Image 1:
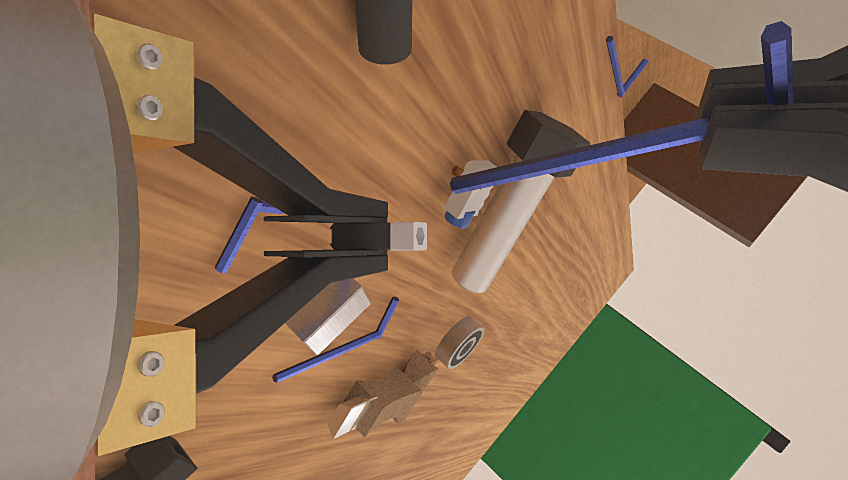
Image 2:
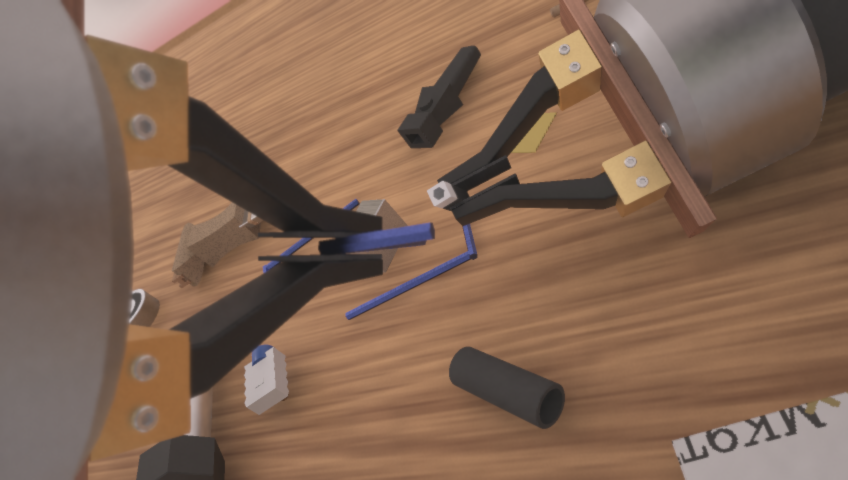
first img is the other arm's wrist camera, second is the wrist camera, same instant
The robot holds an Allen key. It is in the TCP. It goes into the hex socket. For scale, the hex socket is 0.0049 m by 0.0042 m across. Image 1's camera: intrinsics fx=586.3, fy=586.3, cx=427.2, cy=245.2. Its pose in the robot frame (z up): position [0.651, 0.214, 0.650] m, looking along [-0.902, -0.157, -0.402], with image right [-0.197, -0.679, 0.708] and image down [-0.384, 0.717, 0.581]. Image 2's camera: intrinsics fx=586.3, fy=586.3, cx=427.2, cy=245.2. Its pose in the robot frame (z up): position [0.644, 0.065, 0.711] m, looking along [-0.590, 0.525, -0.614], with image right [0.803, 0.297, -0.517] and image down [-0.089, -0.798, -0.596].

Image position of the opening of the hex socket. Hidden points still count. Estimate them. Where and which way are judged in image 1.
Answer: (420, 236)
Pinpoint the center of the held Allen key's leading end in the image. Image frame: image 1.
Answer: (453, 186)
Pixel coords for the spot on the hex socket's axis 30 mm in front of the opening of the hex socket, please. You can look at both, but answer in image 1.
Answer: (544, 236)
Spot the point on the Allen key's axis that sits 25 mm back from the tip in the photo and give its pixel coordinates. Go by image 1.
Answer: (546, 164)
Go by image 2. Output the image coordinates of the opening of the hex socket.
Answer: (438, 193)
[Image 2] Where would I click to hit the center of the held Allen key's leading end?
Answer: (421, 240)
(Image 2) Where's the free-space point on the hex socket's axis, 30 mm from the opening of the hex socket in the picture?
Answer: (399, 179)
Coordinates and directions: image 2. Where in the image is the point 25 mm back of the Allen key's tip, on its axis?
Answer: (398, 242)
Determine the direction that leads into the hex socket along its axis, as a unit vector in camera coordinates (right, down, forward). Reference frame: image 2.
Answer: [0.43, 0.07, 0.90]
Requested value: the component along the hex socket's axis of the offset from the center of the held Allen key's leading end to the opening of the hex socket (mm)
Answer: 3.5
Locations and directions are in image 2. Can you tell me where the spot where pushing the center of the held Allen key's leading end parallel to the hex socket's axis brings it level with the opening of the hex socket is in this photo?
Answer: (426, 240)
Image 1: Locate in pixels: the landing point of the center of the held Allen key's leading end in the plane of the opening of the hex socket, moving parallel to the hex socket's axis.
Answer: (440, 186)
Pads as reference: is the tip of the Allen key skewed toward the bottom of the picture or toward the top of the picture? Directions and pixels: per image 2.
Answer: Up
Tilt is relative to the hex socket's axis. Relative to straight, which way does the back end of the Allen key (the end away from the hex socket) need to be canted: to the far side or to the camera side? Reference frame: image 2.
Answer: Far side
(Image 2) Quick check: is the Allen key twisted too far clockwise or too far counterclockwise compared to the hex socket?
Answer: clockwise
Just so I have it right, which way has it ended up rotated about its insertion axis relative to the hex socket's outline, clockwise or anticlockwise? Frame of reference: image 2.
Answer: Clockwise
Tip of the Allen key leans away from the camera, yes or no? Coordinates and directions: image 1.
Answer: Yes
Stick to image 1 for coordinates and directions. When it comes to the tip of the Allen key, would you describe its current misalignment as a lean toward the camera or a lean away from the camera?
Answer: Away
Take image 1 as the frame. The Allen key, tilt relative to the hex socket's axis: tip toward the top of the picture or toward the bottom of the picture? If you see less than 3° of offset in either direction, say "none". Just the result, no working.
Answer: Down
